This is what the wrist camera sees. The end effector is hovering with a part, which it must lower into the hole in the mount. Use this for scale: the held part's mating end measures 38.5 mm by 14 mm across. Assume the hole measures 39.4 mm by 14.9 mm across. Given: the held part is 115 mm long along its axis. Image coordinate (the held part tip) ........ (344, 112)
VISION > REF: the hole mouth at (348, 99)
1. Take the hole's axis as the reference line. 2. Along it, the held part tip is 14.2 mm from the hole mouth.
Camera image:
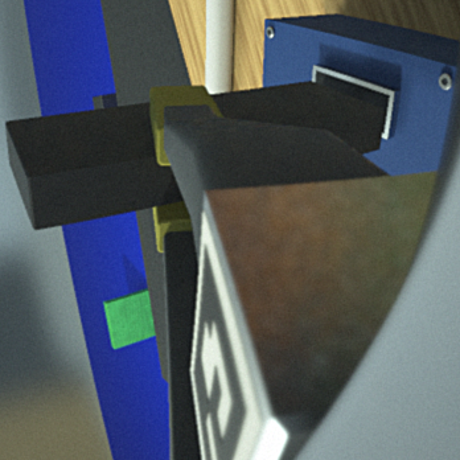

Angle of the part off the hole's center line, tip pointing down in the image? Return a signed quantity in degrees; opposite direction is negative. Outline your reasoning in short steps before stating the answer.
Tip at (344, 112)
50 mm back along its center line: (232, 134)
If it were straight, that would be at (237, 140)
The difference has a component of 7.3 px up in the image
At about 3.29 px/mm, that's 7.3 / 3.29 = 2.2 mm
Its tail end leans asin(2.2 / 50) = 3° that way, so its tip points down in the image
So: 3

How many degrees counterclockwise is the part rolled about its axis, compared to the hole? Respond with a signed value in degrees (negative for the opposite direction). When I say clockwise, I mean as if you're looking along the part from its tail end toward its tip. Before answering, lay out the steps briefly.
Across its tip, its midline runs from (342, 129) to (347, 95)
Matched to the hole, that would run from (342, 129) to (347, 95)
So it's rolled about 0°
So: 0

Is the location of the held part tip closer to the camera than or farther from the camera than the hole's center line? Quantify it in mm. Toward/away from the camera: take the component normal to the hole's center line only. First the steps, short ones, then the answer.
Tip at (344, 112), hole at (348, 99)
Gap along the axis ≈ 14.2 mm
Pushed straight in, it lands at (368, 106)
Its miss has a component of 17.4 px closer to the camera
Scale that way ≈ 1.89 px/mm
Offset = 17.4 / 1.89 = 9.2 mm
So: 9.2 mm closer

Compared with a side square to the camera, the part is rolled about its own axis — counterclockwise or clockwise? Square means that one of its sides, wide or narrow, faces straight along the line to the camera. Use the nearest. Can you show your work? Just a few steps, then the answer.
Across its tip, its midline runs from (342, 129) to (347, 95)
Square to the camera, that would run from (348, 130) to (341, 94)
So it's rolled about 26° clockwise
So: clockwise

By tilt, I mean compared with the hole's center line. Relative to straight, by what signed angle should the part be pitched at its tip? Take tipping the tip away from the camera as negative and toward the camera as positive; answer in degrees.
-2°

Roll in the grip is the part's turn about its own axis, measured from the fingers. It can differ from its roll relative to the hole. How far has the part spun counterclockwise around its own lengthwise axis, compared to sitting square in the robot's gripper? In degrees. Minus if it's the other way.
0

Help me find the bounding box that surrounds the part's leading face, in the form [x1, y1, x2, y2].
[309, 82, 386, 147]

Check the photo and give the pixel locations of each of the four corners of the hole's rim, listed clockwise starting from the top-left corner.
(315, 70), (389, 95), (384, 133), (313, 103)

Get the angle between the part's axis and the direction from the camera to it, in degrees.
44

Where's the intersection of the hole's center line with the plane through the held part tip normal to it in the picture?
(325, 105)
